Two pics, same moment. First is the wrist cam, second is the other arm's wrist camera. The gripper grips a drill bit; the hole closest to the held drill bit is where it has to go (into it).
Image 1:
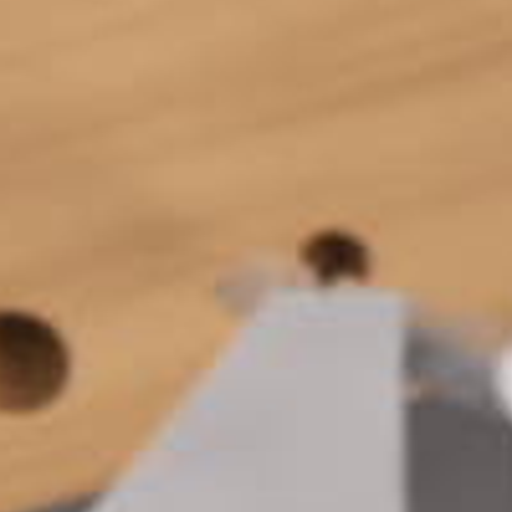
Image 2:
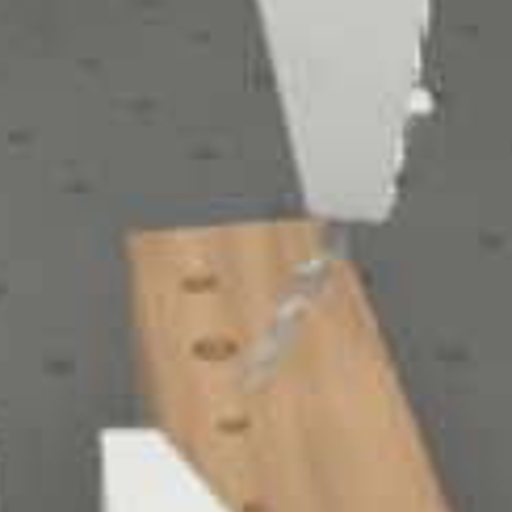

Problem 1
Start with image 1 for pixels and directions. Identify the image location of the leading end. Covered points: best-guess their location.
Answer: (240, 281)
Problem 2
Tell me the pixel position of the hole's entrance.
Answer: (332, 265)
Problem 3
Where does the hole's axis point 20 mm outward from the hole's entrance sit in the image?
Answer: (321, 462)
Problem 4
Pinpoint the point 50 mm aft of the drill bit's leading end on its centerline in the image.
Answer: (503, 371)
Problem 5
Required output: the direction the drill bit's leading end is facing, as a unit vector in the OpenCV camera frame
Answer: [-0.27, -0.05, 0.96]
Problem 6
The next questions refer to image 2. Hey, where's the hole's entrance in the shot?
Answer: (232, 423)
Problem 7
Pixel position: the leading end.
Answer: (248, 379)
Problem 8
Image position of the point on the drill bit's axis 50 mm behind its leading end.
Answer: (398, 131)
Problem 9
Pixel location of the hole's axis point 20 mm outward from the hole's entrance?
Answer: (229, 292)
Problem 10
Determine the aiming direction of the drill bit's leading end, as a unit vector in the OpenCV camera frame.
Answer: [-0.24, 0.54, 0.80]
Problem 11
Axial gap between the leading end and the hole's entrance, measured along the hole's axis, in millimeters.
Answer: 4 mm
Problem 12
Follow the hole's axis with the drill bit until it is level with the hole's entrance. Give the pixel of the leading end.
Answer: (248, 404)
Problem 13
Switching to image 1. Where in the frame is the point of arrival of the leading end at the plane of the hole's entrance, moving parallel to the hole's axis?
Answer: (244, 245)
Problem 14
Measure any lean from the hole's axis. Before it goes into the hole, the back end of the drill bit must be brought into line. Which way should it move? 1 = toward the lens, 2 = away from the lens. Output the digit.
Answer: 2
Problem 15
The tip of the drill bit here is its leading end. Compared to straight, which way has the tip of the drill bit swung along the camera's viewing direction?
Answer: Away from the camera
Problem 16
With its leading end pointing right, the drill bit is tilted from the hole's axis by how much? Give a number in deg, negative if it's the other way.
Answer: -13
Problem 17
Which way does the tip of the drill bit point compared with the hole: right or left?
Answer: Left
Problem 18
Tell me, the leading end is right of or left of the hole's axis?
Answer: Left
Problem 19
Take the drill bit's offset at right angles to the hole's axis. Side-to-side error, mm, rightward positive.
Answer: -5 mm
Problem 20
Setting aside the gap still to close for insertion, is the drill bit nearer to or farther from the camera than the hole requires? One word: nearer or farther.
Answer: nearer
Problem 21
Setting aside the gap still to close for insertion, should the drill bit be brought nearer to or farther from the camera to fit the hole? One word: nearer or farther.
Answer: farther
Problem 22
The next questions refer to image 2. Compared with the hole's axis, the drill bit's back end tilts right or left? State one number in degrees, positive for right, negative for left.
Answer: 20
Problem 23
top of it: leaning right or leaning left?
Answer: right
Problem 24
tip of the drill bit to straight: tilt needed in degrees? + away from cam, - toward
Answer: -21°
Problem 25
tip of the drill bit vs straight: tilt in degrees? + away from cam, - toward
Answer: +21°
